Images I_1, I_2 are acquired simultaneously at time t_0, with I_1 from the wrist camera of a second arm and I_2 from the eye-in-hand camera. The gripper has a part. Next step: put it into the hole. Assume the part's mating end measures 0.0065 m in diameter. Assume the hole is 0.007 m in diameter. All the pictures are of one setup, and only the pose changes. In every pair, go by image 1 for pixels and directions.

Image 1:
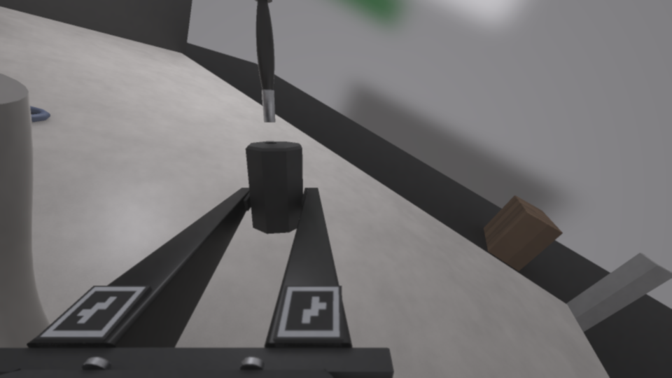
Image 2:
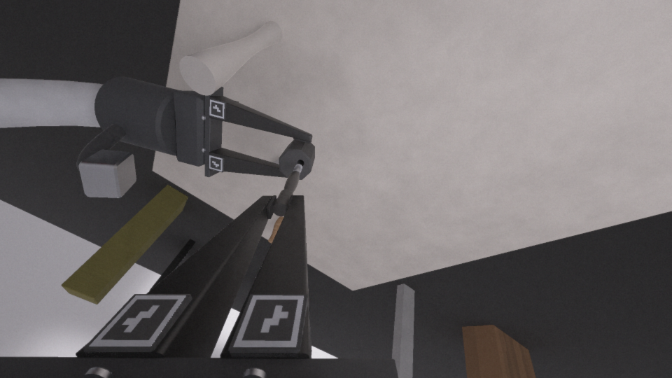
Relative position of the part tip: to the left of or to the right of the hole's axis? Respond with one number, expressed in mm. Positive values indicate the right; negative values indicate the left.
0
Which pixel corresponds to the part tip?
x=269, y=122
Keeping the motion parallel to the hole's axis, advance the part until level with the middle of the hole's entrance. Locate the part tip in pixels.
x=270, y=142
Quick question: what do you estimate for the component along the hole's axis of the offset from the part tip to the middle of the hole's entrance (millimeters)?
12

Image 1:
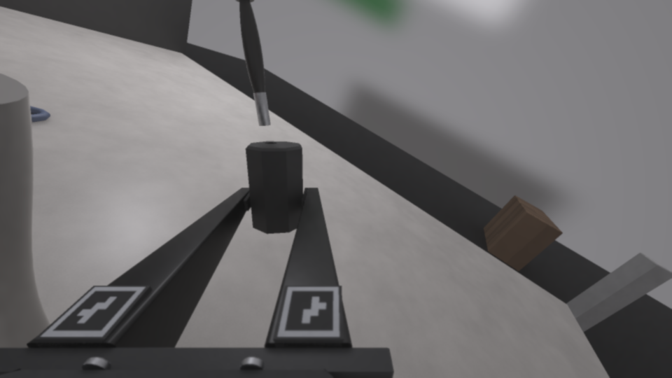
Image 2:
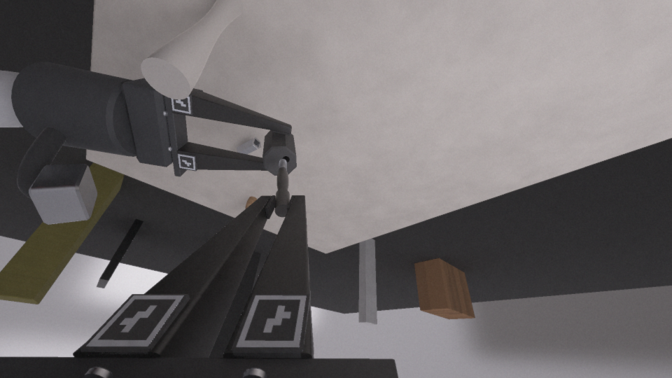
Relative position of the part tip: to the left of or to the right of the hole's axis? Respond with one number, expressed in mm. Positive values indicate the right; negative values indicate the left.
-3
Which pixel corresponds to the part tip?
x=264, y=125
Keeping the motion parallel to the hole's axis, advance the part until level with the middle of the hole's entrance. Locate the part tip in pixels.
x=266, y=143
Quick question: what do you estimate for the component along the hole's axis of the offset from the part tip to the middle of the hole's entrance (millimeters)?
10

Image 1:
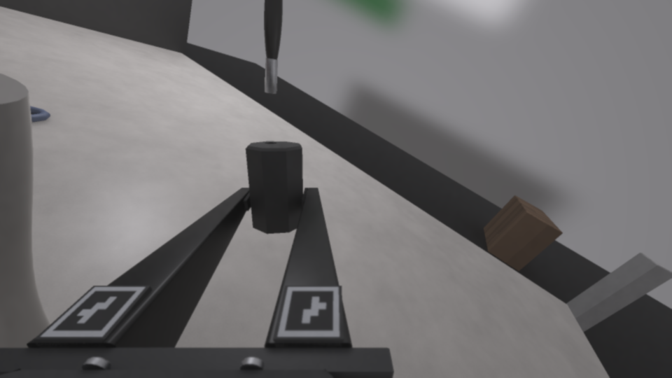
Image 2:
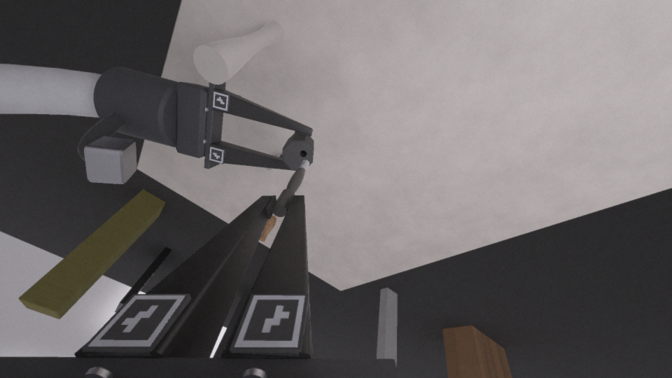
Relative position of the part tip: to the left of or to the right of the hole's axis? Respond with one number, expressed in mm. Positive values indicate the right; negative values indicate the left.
1
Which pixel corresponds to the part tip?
x=270, y=92
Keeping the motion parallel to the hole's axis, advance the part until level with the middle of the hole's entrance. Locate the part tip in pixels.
x=273, y=142
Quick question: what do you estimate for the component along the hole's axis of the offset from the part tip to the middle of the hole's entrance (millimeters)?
28

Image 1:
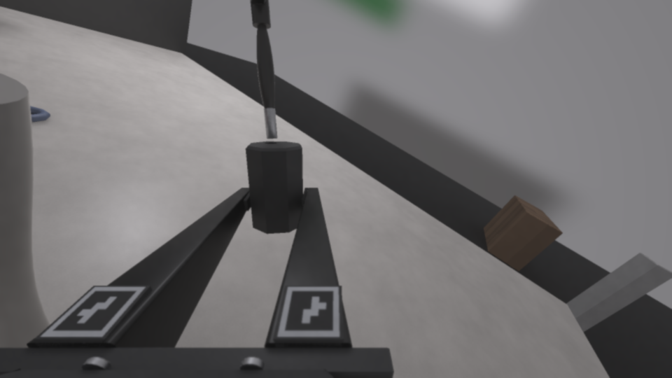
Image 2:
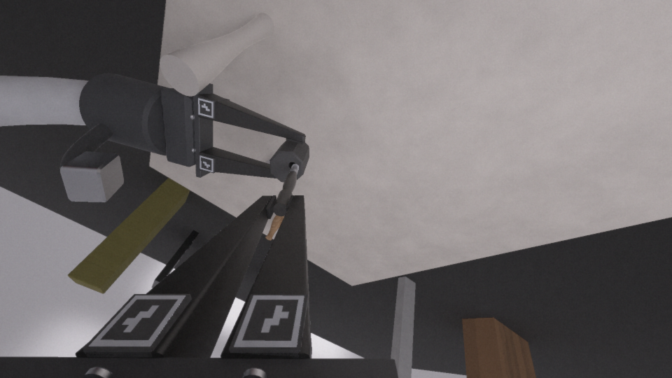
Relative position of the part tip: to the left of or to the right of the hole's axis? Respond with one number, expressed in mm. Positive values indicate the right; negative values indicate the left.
1
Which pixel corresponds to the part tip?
x=272, y=138
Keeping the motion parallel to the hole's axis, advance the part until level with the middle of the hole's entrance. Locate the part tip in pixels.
x=272, y=142
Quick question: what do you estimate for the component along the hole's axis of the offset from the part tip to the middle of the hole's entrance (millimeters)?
2
